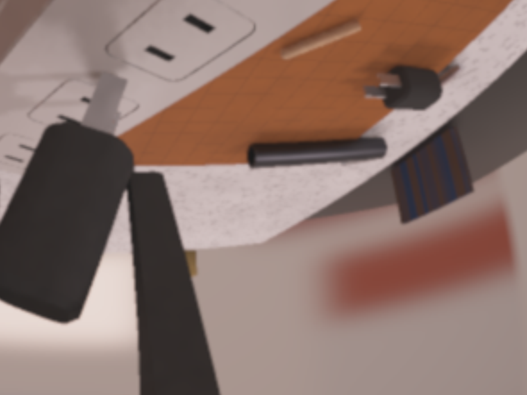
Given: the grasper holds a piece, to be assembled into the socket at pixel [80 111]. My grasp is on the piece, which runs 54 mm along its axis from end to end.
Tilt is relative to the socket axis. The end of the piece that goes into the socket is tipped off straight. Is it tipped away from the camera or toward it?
away
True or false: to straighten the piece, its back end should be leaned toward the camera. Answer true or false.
false
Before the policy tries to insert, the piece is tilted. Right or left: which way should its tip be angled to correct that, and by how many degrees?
Left, 14 degrees
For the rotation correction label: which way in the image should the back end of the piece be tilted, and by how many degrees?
Right, 14°
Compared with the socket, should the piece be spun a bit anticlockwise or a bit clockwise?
clockwise
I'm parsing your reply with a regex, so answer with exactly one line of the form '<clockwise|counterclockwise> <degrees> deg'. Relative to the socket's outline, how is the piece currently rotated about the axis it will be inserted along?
counterclockwise 30 deg
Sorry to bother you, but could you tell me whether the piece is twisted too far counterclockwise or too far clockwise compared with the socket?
Counterclockwise
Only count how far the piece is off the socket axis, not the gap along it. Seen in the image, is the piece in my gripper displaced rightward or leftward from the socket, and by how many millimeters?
Rightward, 8 mm
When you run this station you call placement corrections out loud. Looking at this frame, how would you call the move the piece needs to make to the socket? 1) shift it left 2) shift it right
1
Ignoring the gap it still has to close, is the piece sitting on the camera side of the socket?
Yes
